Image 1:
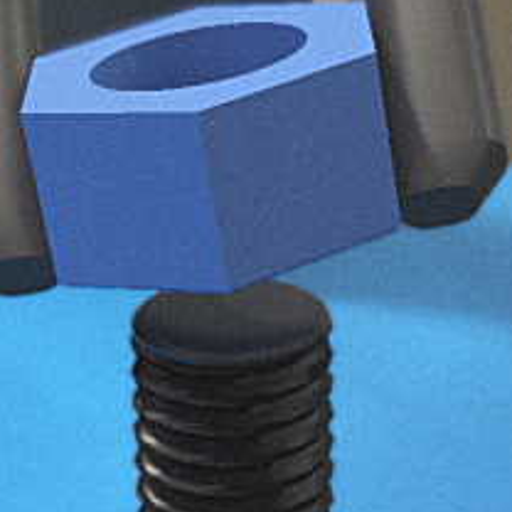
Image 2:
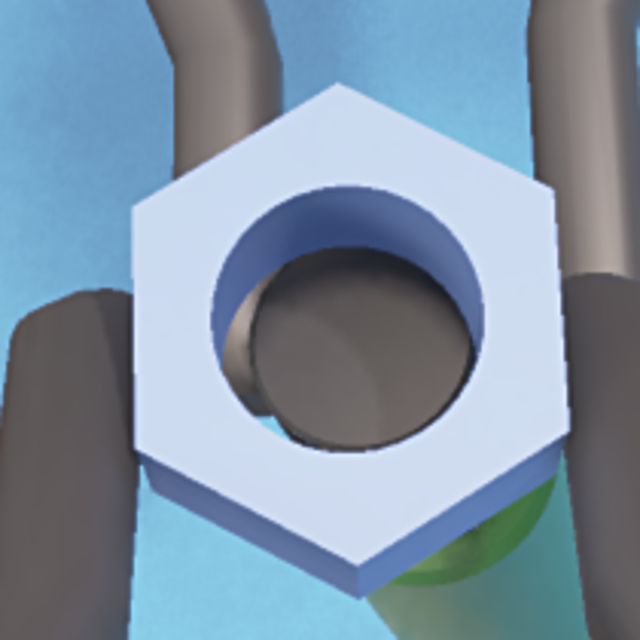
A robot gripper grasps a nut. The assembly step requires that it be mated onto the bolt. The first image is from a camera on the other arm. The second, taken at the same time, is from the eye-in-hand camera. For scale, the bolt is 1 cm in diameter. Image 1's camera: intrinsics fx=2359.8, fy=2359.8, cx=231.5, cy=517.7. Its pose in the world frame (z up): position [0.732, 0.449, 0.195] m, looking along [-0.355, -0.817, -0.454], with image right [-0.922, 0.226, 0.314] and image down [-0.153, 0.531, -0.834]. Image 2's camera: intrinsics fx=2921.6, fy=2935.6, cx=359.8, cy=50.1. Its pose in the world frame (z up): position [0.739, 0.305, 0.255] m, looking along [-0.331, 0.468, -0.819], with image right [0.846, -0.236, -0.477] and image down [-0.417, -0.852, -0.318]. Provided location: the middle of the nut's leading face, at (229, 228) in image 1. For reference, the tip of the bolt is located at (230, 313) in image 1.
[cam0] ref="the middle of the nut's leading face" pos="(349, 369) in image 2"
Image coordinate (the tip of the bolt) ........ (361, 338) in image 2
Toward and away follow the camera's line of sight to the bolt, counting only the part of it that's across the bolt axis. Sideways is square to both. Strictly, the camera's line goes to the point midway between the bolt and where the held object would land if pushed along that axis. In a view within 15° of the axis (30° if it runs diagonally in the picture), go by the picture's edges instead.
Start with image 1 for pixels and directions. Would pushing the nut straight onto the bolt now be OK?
Not yet. Tilt the nut's back end 9° right and 3° towards the camera, pivoting on its leading end. Move the nut 2.3 mm towards the camera. Then guide it straight on.
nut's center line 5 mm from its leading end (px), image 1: (211, 128)
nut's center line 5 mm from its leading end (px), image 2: (348, 340)
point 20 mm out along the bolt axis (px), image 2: (273, 181)
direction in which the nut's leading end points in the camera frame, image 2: [0.00, 0.33, 0.94]
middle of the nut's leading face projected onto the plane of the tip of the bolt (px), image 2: (362, 392)
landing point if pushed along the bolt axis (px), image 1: (231, 294)
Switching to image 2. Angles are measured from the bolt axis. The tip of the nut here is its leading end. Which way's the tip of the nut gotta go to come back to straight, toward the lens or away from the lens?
Toward
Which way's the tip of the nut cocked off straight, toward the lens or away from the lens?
Away
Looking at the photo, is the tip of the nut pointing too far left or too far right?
It's pointing too far left.
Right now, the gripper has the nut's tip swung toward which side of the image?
Left
